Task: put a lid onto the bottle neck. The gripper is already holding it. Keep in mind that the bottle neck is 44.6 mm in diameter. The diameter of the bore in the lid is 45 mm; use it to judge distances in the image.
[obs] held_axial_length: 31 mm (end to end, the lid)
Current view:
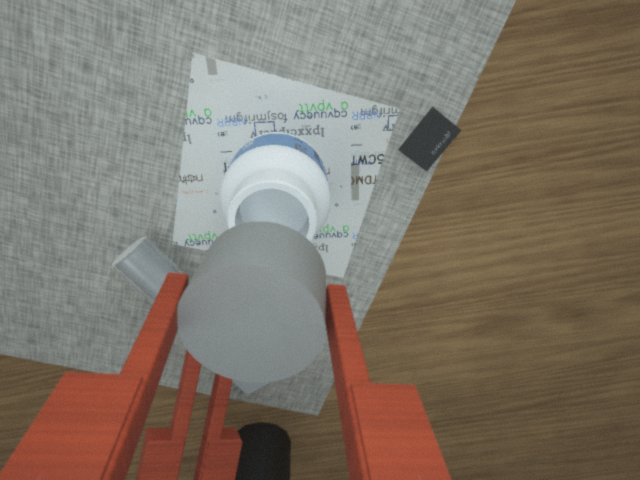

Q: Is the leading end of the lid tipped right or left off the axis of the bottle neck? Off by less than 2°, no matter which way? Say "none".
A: right

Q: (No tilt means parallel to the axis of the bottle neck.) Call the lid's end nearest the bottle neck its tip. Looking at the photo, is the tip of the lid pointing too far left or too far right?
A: It's pointing too far right.
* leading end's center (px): [264, 276]
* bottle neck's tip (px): [272, 223]
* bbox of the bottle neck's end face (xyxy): [228, 182, 315, 261]
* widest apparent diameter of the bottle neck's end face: 87 px
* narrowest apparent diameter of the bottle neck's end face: 78 px
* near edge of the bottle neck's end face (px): [278, 182]
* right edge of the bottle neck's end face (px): [314, 230]
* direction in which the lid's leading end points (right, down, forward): [0.02, -0.46, 0.89]
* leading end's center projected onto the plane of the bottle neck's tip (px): [272, 226]
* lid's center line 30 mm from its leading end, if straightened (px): [257, 326]
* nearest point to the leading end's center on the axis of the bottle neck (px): [264, 273]
